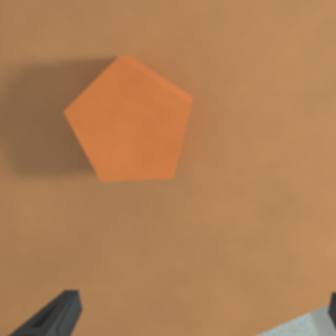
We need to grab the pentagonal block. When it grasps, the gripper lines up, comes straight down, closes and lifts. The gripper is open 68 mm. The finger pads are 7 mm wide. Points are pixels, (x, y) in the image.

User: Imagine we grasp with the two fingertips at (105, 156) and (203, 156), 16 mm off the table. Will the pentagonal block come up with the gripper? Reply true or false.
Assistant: false
